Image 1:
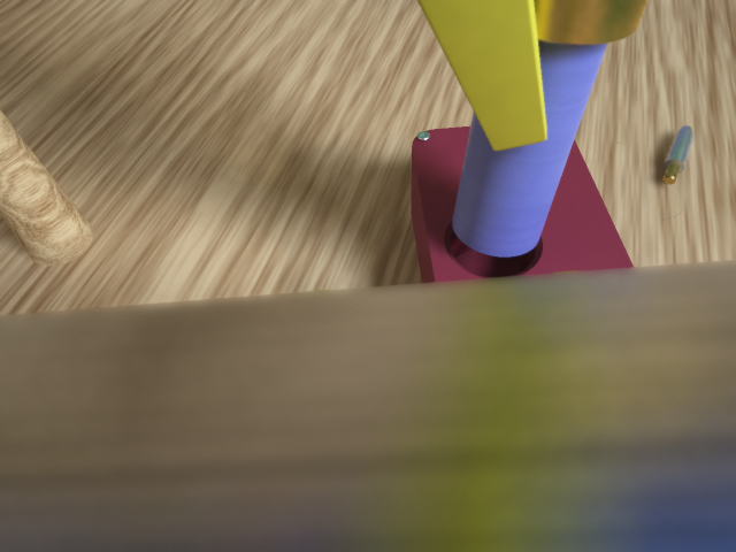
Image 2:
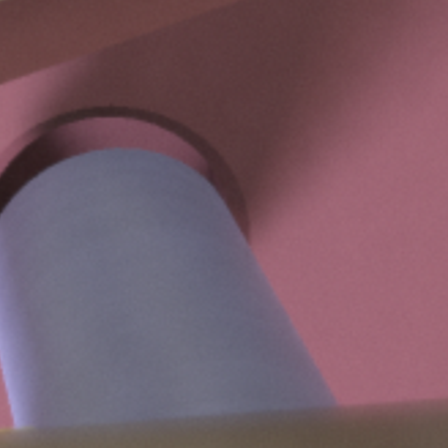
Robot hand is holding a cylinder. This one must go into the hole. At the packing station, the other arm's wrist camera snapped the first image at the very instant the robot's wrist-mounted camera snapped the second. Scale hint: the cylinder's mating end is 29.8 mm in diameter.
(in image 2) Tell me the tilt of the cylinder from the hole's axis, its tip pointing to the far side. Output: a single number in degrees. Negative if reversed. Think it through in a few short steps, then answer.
If it were straight, the cylinder would be seen about 25° from end-on
It's seen about 30° from end-on
Its rear end leans 30 - 25 = 5° to the far side, so its tip points to the near side
Answer: -5

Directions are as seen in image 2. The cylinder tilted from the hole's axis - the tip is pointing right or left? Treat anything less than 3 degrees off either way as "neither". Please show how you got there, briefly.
Tip at (111, 268)
30 mm back along its center line: (165, 408)
If it were straight, that would be at (126, 395)
The difference has a component of 38.0 px right
At about 10.17 px/mm, that's 38.0 / 10.17 = 3.7 mm
Its rear end leans asin(3.7 / 30) = 7° that way, so its tip points left
Answer: Left
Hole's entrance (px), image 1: (493, 241)
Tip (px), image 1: (495, 227)
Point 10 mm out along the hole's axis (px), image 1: (496, 221)
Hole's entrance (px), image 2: (107, 243)
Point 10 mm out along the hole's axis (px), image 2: (111, 278)
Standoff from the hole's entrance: 7.0 mm
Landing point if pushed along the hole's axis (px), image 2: (108, 243)
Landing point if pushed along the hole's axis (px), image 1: (493, 240)
